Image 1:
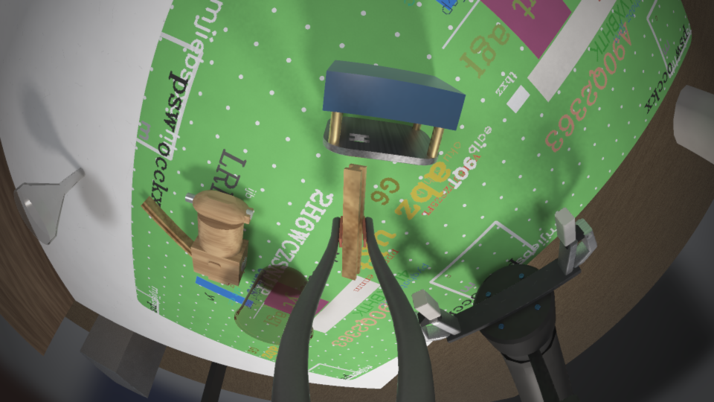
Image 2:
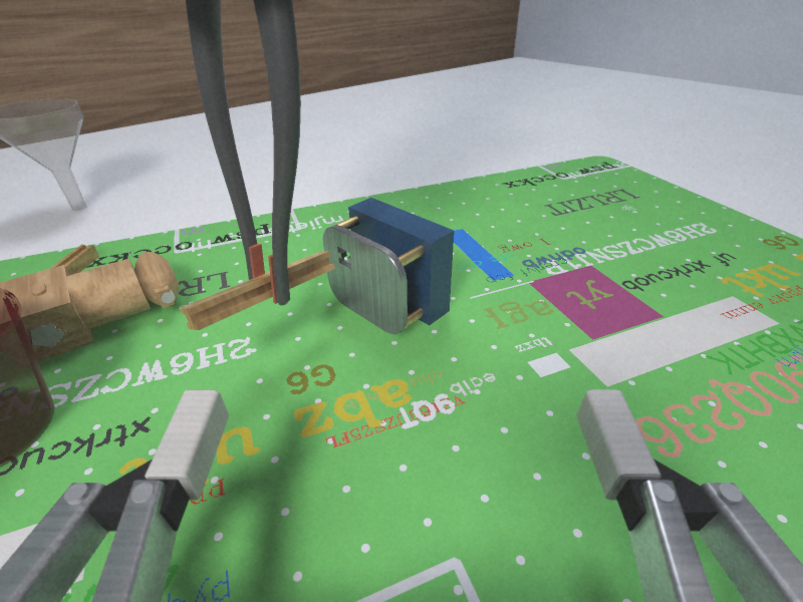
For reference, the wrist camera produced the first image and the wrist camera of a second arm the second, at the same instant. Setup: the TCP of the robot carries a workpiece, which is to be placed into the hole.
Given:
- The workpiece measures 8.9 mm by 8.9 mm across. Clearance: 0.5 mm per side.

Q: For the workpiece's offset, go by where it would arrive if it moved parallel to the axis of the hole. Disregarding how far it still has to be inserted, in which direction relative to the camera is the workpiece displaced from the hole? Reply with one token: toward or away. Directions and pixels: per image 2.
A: toward
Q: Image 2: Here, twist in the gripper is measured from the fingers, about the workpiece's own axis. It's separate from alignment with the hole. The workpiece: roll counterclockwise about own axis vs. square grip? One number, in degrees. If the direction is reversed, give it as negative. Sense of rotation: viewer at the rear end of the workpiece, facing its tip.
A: 22
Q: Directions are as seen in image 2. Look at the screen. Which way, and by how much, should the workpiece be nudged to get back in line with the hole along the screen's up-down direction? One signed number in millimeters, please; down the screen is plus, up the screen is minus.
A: +3 mm
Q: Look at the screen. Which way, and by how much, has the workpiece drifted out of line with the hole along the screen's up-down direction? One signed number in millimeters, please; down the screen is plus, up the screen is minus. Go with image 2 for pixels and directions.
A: -3 mm
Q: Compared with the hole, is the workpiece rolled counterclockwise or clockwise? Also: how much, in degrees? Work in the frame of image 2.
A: 23° counterclockwise
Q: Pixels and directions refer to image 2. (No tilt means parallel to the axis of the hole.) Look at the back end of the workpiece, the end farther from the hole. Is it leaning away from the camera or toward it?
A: Toward it
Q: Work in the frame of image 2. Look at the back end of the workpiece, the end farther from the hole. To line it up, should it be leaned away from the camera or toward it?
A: Away
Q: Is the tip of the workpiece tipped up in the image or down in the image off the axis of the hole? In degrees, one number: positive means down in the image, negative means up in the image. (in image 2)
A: 2
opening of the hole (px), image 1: (358, 144)
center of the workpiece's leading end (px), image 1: (355, 167)
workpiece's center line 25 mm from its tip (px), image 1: (353, 211)
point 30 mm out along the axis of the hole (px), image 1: (350, 195)
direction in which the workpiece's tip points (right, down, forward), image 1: [0.04, -0.90, -0.44]
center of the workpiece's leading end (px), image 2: (326, 260)
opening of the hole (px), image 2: (344, 257)
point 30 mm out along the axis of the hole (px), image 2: (295, 282)
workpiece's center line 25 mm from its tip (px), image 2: (285, 277)
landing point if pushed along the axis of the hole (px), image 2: (343, 251)
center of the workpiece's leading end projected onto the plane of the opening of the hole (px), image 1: (358, 147)
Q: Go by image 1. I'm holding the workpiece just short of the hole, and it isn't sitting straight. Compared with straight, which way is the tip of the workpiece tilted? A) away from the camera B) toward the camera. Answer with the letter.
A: A
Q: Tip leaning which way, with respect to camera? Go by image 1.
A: Away from the camera.
